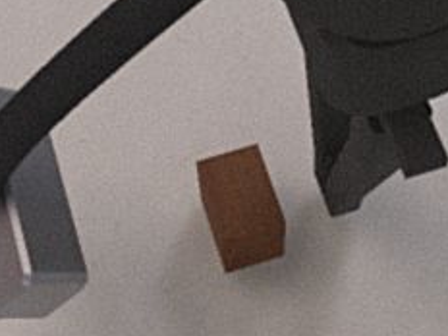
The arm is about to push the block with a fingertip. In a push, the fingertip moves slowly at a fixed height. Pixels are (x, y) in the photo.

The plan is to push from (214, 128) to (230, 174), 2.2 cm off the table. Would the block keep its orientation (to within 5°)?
Yes.
